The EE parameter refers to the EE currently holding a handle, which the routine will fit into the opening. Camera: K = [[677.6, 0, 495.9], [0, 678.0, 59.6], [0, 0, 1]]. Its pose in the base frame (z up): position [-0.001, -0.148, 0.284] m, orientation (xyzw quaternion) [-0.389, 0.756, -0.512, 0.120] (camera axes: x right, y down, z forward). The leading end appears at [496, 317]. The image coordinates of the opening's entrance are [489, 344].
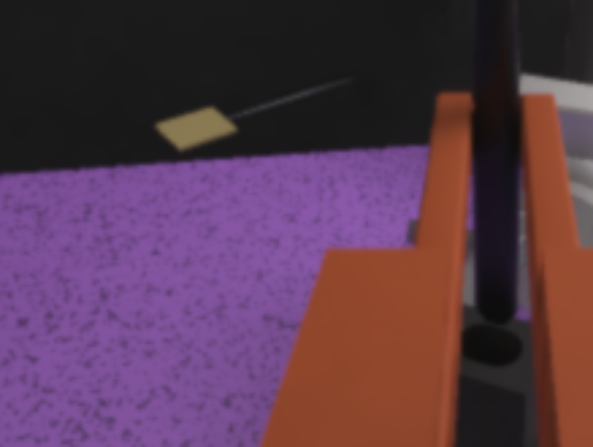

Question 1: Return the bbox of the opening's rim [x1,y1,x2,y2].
[456, 324, 522, 366]
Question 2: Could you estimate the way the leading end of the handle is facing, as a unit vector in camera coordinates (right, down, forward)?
[0.00, 0.91, 0.42]
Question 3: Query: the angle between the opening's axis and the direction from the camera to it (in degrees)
46
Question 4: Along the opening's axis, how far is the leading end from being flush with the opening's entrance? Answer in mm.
3.7 mm
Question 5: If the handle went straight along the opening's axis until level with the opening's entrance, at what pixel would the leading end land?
[496, 329]
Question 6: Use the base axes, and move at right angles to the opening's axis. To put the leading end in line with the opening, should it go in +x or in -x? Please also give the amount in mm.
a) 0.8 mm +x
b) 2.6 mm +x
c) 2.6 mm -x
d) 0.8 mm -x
c
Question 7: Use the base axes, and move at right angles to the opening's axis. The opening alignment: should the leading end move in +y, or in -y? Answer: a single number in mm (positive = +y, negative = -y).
4.8
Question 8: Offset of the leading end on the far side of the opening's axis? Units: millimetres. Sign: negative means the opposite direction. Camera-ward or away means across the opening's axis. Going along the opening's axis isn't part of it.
5.2
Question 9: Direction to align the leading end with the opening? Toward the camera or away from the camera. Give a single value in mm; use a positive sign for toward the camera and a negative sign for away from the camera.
5.2
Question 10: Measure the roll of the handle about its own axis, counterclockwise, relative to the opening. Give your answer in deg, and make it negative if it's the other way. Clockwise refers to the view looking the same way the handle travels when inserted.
1
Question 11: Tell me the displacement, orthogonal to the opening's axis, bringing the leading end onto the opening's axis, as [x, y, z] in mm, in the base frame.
[-2.6, 4.8, 0.1]
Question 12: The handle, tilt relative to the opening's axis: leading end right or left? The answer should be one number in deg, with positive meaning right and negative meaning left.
0
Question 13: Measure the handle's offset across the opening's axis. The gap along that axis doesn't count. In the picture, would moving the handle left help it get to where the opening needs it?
Yes
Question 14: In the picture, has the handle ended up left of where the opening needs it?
No
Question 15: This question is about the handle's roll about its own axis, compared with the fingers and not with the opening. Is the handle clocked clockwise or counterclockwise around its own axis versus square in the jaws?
Clockwise
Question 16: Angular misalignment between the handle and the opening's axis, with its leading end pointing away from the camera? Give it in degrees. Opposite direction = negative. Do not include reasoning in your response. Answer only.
3
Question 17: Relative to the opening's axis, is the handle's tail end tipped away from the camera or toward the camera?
Toward
